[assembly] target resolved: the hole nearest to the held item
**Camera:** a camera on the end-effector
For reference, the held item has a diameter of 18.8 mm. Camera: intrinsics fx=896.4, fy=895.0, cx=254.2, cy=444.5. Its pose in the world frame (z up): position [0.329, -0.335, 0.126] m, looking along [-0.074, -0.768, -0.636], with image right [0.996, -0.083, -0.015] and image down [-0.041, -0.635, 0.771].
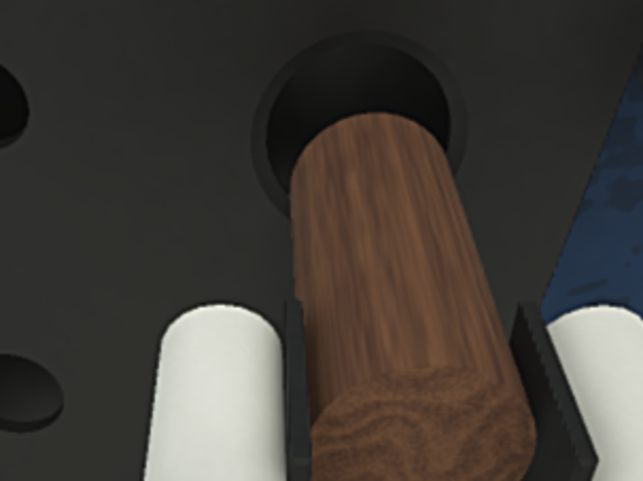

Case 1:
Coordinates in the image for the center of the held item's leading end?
(369, 190)
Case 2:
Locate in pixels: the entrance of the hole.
(358, 143)
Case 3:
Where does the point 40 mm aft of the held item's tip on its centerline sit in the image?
(411, 415)
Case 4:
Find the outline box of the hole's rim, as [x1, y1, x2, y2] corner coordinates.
[265, 47, 452, 226]
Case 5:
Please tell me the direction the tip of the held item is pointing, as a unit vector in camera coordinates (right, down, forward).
[0.00, -0.69, 0.73]
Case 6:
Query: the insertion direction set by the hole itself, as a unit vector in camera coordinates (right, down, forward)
[0.00, -0.69, 0.73]
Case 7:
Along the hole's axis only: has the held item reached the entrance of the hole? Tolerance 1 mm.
No
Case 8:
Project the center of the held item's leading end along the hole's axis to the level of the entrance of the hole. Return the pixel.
(363, 157)
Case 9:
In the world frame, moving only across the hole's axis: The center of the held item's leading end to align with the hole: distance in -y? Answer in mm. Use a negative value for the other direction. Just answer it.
-2
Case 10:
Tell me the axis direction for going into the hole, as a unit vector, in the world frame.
[-0.02, -0.12, -0.99]
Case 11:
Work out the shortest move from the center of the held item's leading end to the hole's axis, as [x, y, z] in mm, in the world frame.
[-0.6, 1.9, -0.2]
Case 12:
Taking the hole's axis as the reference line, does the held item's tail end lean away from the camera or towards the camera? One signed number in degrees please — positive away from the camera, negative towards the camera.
0
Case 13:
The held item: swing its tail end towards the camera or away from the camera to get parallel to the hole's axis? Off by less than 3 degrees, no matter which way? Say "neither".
neither
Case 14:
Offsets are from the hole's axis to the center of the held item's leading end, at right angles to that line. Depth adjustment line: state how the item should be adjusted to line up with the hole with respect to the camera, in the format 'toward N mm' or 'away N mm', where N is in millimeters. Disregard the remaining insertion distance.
toward 2 mm
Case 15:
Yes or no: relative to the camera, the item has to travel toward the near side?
Yes
